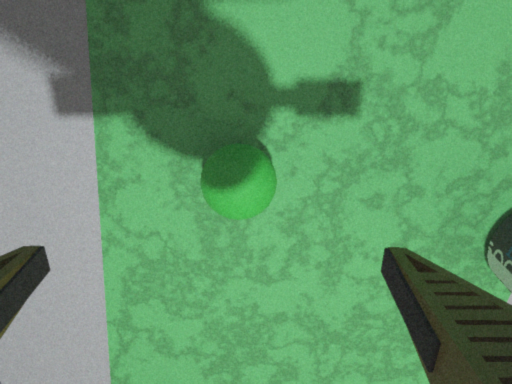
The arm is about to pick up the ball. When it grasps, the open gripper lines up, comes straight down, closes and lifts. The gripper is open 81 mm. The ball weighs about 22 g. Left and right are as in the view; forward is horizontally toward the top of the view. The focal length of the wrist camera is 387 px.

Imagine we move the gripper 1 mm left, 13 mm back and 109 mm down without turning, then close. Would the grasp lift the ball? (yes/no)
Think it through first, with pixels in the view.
Open fingertips: (156, 155) and (315, 155)
Their height above the table: 25 mm
Way in: clear.
The fingers overlap it by 11 mm from their tips.
They meet a corner or a slope.
That's too steep for friction to hold.
Answer: no
